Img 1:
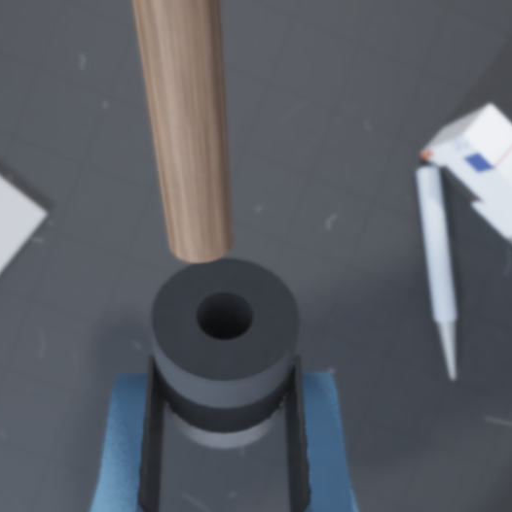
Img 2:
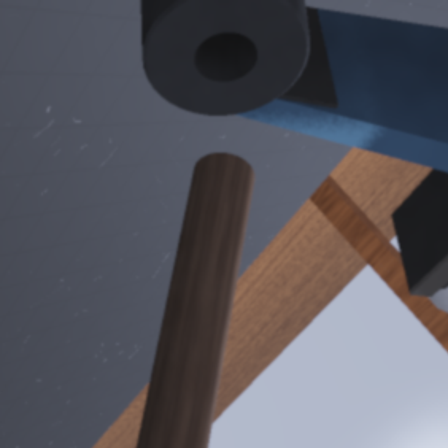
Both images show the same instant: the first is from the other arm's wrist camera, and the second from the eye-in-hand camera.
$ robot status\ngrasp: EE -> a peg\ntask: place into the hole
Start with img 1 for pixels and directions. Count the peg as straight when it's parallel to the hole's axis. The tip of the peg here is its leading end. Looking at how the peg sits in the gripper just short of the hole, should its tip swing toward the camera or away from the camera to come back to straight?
Its tip should swing 11° away from the camera.
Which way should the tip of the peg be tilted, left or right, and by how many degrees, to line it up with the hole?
Left, 3 degrees
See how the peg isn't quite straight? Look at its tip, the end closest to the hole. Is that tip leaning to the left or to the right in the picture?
Right
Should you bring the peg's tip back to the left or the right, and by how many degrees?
The left, 3°
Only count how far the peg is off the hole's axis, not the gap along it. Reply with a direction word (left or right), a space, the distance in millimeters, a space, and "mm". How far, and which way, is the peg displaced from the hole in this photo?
left 2.7 mm
